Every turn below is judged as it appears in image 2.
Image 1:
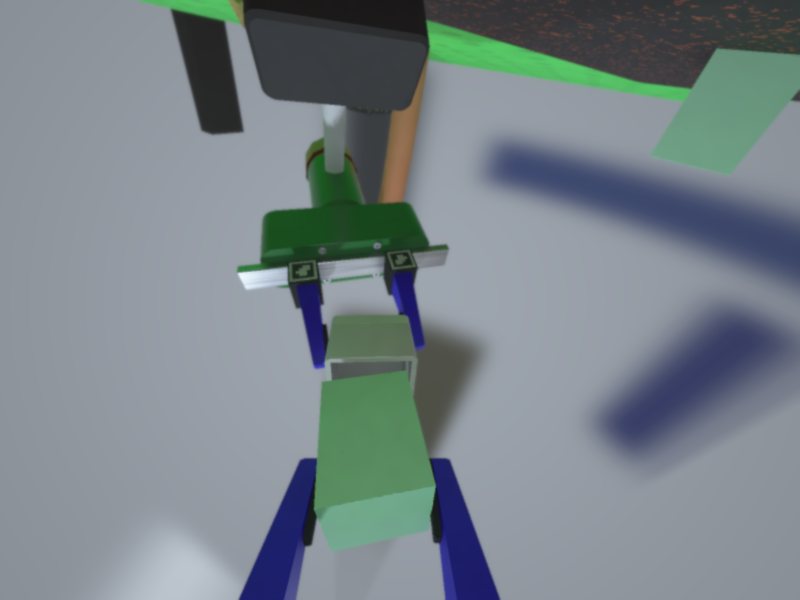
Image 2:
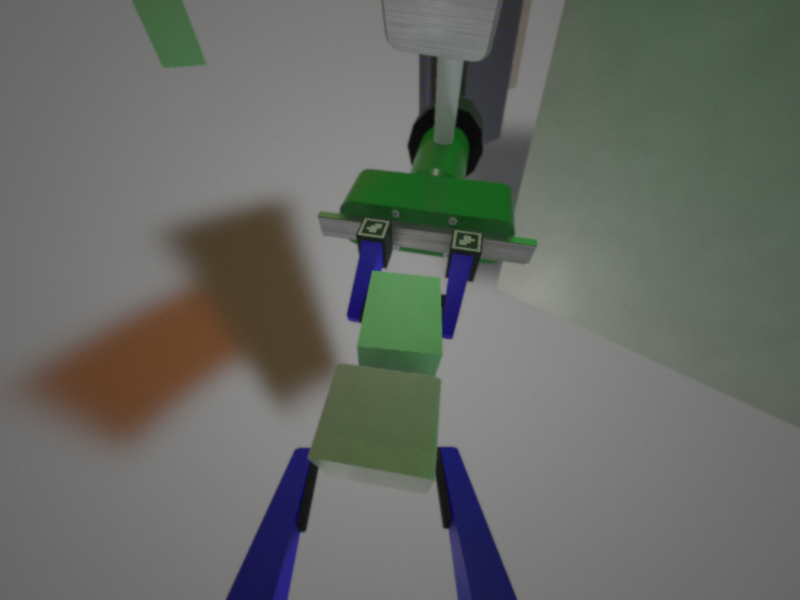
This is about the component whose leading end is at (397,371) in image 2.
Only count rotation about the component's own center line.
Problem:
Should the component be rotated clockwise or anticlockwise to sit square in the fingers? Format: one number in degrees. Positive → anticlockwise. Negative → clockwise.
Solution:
4
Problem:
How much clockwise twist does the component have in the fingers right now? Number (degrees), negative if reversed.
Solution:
4
